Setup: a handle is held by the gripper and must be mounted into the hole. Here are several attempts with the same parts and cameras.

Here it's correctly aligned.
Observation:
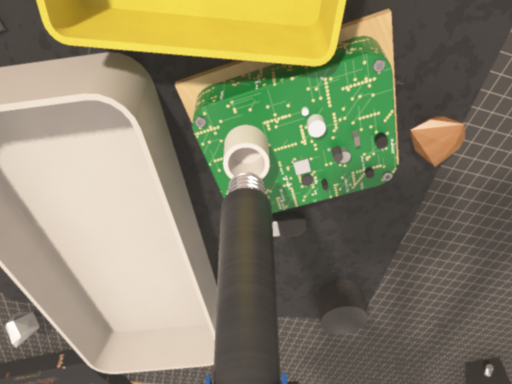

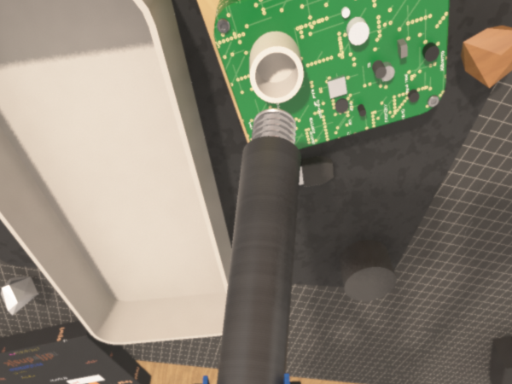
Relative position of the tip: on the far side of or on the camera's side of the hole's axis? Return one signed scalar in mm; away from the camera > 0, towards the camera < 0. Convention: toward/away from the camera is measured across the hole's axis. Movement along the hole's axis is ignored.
5
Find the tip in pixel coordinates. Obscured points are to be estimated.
(274, 124)
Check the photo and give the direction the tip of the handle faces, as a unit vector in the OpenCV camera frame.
[0.08, -0.94, 0.34]
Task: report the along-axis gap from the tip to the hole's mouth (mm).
26 mm

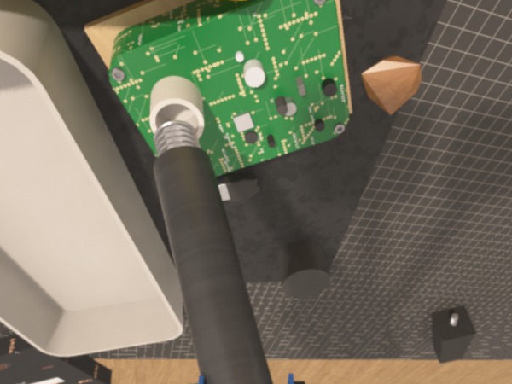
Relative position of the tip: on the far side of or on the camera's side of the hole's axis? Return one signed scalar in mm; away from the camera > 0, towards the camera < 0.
-5
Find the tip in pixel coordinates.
(175, 136)
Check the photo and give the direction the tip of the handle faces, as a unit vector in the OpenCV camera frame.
[-0.27, -0.89, 0.36]
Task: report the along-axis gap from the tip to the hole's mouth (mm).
16 mm

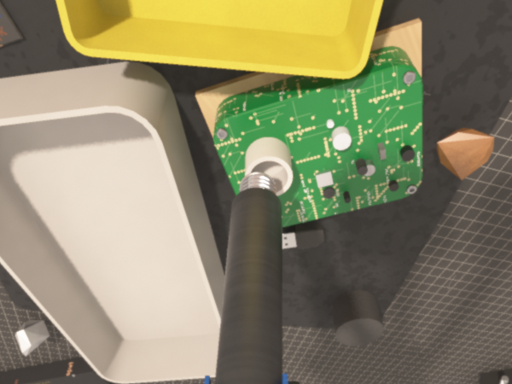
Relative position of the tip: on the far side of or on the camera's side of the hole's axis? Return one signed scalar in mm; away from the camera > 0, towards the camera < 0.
-1
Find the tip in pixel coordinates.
(257, 187)
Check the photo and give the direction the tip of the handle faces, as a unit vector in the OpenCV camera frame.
[0.02, -0.78, 0.63]
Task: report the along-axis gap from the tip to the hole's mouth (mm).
8 mm

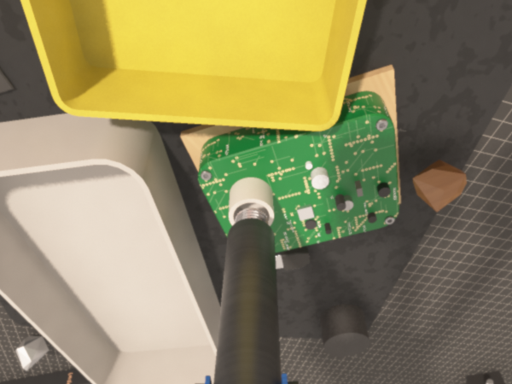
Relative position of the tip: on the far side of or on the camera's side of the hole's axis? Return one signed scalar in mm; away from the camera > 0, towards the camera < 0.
0
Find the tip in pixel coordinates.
(251, 222)
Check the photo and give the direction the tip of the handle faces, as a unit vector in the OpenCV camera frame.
[-0.01, -0.64, 0.77]
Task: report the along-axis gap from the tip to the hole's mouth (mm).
4 mm

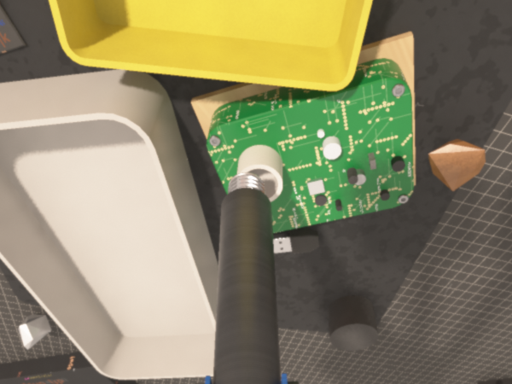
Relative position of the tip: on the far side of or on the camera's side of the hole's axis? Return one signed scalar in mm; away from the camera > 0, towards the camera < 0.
-4
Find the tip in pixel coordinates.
(246, 187)
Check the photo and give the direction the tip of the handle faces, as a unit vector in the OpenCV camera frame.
[-0.03, -0.77, 0.63]
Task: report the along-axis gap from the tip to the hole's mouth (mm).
9 mm

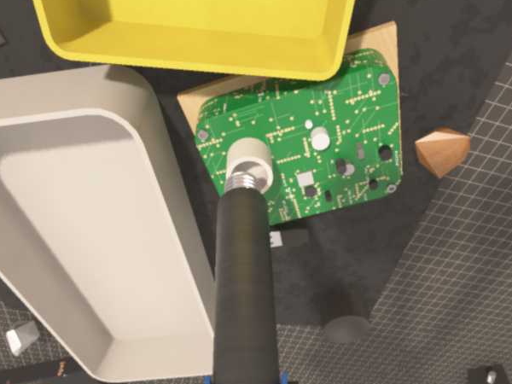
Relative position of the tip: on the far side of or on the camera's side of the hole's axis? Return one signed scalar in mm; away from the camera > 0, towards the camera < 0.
-3
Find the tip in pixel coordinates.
(242, 186)
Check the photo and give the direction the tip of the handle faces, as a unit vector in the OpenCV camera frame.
[-0.05, -0.78, 0.63]
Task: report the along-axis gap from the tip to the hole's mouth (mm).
11 mm

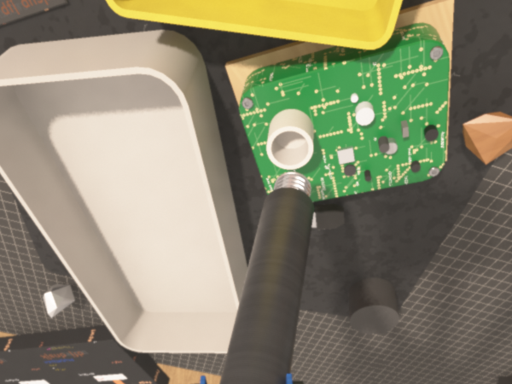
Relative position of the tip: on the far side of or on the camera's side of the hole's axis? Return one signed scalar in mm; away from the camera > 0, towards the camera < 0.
4
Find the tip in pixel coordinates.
(292, 186)
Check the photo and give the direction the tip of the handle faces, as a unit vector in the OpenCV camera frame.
[0.16, -0.77, 0.62]
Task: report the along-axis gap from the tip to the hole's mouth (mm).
22 mm
